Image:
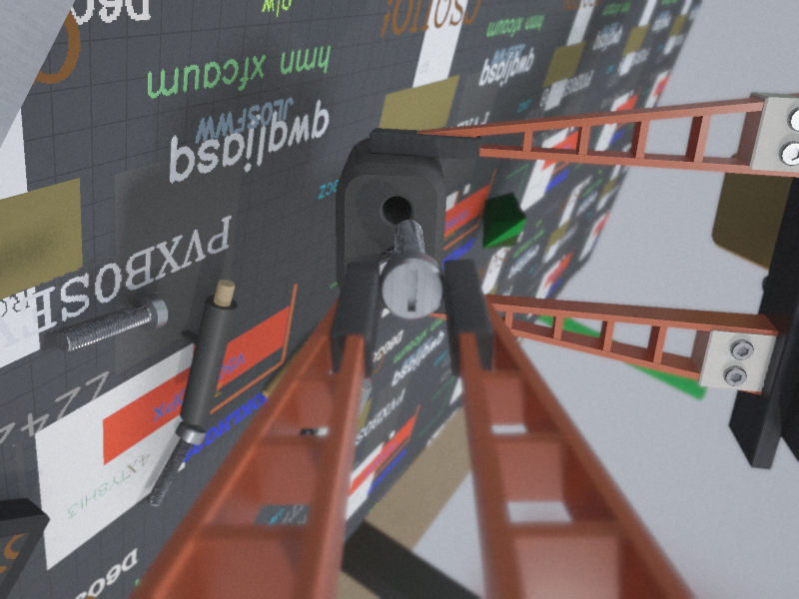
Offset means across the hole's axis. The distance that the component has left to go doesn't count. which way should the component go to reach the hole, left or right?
left

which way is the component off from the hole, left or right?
right

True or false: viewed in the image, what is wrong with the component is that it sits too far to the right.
True

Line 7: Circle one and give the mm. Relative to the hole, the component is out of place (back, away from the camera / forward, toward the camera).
Forward, toward the camera, 2 mm

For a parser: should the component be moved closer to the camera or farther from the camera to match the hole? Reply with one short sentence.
It should be moved farther from the camera.

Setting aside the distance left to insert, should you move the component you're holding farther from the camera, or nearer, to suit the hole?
Farther
